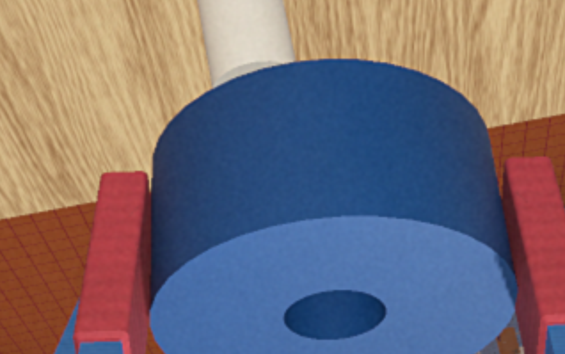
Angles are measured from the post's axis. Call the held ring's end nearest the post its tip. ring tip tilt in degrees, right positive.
6
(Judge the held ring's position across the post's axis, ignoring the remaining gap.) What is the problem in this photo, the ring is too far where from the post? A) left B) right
B
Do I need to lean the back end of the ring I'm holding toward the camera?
No.
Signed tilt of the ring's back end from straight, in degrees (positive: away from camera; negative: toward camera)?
-7°
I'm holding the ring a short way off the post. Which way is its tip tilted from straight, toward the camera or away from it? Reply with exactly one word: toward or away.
away
